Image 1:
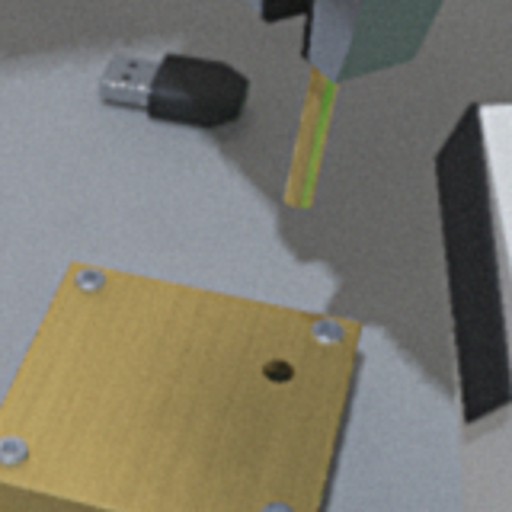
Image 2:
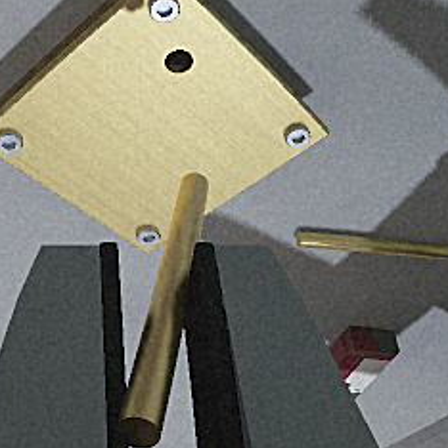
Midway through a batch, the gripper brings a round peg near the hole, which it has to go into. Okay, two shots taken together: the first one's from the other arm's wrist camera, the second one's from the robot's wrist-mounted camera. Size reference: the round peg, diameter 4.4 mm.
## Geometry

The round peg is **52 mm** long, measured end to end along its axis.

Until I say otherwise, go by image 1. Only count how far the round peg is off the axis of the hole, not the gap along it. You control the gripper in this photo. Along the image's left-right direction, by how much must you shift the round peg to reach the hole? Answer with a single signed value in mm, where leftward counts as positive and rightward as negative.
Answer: -0.8 mm
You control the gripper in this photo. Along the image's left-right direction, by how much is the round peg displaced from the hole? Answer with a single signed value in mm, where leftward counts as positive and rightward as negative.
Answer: +0.8 mm
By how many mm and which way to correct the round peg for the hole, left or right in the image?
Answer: 0.8 mm right
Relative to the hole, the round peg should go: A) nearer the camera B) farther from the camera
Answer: A
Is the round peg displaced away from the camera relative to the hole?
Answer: Yes
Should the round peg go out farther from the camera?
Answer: No
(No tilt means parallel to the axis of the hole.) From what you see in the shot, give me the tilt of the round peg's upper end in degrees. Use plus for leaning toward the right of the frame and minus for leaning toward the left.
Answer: 4°
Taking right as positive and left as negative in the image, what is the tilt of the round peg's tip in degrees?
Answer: -4°
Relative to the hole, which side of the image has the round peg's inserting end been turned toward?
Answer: Left
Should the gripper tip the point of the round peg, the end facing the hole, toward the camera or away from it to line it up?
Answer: Away from it
